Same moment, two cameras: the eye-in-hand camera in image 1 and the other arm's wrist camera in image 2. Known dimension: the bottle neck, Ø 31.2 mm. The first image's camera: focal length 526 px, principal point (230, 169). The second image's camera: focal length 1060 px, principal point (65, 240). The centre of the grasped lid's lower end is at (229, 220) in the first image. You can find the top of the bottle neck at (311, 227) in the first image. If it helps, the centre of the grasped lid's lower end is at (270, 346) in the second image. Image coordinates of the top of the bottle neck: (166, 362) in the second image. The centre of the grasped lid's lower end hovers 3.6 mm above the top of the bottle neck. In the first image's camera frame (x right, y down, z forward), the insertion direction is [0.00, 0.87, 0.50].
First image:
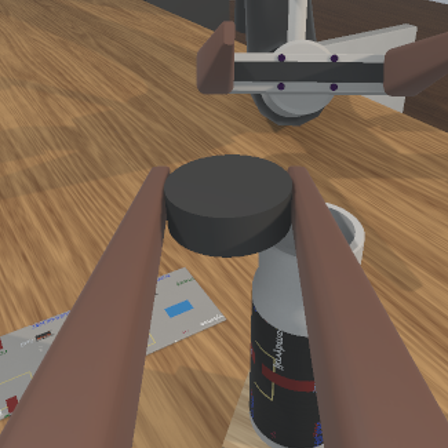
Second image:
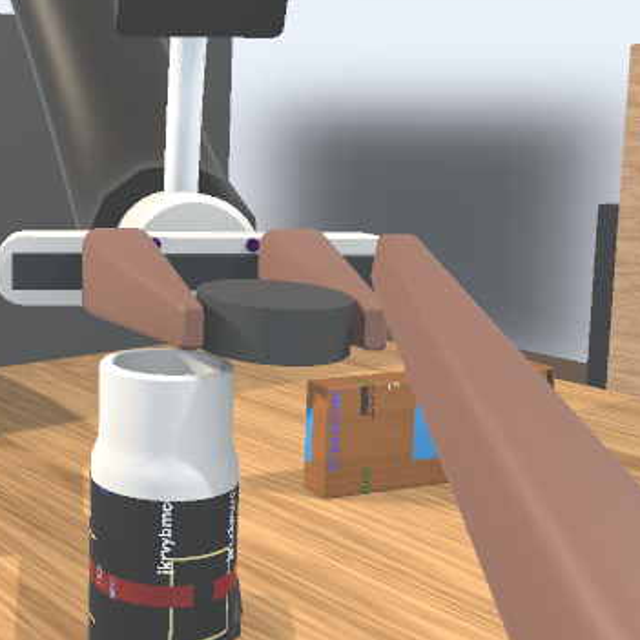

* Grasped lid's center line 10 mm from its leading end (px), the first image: (228, 190)
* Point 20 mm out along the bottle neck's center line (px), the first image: (317, 169)
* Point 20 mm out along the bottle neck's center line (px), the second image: (168, 277)
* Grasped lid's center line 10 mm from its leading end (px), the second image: (273, 304)
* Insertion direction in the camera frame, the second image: [-0.01, 0.99, 0.12]
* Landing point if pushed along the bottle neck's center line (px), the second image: (270, 361)
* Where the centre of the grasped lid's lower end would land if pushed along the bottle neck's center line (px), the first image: (229, 230)
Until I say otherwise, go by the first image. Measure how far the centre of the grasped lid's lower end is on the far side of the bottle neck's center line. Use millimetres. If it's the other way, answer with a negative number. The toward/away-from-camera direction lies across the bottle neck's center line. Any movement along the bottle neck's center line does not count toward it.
-3.7
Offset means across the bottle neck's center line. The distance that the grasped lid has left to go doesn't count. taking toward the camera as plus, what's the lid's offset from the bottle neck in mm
+3.7 mm
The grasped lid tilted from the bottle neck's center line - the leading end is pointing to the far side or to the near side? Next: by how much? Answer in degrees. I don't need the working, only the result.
2° to the near side
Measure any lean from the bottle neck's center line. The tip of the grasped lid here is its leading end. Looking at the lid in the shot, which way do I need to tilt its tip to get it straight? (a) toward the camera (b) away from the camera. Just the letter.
b
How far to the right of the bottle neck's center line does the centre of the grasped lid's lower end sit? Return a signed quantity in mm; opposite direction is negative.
-24.3
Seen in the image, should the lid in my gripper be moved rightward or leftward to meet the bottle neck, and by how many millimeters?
Rightward, 24.3 mm
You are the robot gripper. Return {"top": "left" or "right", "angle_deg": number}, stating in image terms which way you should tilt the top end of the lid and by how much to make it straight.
{"top": "right", "angle_deg": 2}
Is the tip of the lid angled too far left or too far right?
Too far right
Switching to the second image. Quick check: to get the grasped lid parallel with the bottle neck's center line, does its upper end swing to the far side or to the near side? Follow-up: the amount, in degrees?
2° to the far side
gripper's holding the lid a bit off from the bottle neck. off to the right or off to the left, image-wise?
to the right
